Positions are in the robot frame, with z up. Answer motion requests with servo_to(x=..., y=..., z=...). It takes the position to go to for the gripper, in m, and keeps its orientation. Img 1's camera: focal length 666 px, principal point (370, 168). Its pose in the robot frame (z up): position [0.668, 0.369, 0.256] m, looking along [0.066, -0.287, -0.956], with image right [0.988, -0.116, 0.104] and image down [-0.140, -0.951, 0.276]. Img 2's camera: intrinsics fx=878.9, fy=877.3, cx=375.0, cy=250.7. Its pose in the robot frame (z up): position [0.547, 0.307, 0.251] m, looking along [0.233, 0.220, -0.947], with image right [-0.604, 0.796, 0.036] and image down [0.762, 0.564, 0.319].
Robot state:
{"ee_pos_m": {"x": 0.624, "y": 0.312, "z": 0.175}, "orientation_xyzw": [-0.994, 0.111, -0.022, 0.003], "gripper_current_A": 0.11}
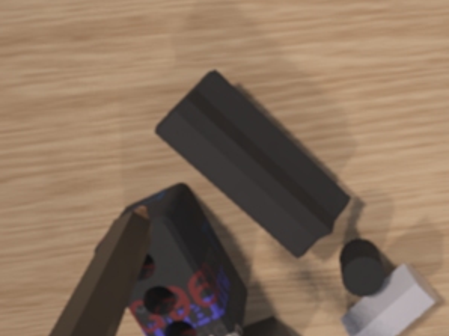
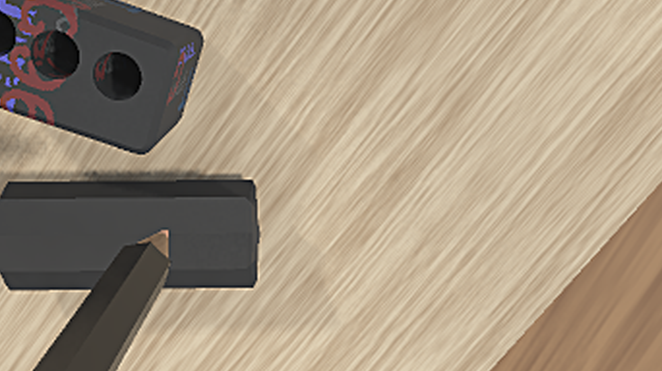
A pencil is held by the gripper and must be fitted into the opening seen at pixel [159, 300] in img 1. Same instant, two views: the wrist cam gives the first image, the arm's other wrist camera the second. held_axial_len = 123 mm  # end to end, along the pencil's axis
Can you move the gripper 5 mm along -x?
servo_to(x=0.619, y=0.312, z=0.175)
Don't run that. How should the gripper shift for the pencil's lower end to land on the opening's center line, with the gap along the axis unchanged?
servo_to(x=0.614, y=0.269, z=0.175)
